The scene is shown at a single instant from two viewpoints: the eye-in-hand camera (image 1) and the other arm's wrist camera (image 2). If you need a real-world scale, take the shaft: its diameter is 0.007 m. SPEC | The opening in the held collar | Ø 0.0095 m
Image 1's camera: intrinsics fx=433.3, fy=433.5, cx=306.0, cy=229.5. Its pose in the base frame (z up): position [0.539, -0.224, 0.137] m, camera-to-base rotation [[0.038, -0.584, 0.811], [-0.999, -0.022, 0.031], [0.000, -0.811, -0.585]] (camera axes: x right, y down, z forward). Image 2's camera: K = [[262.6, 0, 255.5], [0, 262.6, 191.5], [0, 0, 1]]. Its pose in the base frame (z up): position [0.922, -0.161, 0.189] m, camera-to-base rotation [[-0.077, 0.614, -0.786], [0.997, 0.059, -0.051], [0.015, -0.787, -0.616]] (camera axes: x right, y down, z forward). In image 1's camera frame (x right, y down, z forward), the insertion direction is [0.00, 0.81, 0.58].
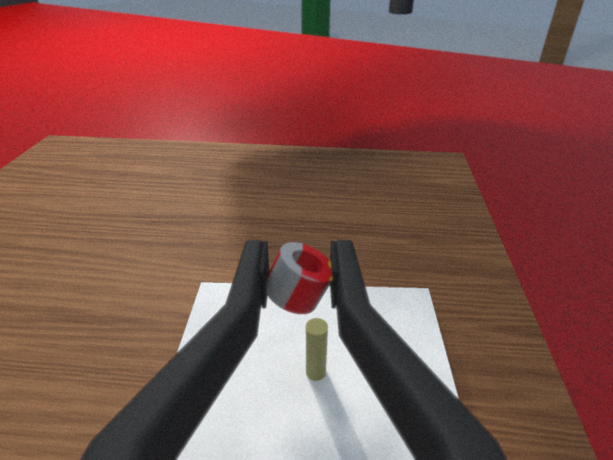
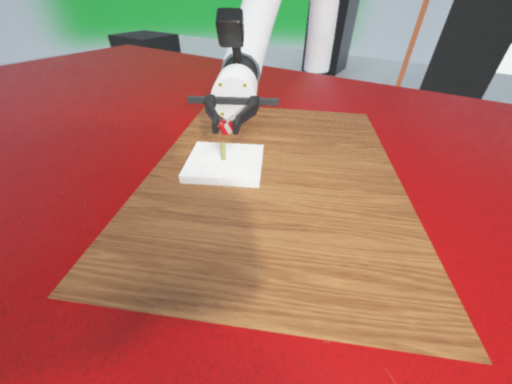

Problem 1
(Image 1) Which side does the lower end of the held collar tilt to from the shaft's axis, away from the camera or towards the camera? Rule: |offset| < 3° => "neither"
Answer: Towards
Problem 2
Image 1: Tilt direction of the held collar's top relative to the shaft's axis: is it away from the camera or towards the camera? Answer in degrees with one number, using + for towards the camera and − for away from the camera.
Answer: -6
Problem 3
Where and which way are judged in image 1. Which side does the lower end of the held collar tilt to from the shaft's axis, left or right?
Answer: Left
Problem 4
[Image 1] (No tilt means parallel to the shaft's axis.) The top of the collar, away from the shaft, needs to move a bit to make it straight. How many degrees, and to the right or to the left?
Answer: 25° to the left
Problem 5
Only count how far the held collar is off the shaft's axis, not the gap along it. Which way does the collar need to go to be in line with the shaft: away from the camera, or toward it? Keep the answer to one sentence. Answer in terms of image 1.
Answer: It needs to go away from the camera.
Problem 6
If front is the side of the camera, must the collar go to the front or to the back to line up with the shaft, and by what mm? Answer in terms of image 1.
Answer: To the back, 2 mm.
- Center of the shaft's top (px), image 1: [316, 326]
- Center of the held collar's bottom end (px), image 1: [290, 293]
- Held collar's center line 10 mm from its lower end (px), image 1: [304, 267]
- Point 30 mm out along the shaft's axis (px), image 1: [318, 250]
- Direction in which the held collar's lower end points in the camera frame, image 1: [-0.42, 0.79, 0.44]
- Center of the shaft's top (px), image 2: [222, 143]
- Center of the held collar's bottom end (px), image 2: [228, 131]
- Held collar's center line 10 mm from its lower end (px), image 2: [224, 124]
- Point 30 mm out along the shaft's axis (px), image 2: [220, 120]
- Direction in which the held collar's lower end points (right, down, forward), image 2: [0.41, 0.66, 0.63]
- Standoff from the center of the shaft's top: 16 mm
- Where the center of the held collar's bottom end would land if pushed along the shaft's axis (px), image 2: [228, 142]
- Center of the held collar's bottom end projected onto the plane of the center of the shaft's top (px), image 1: [291, 331]
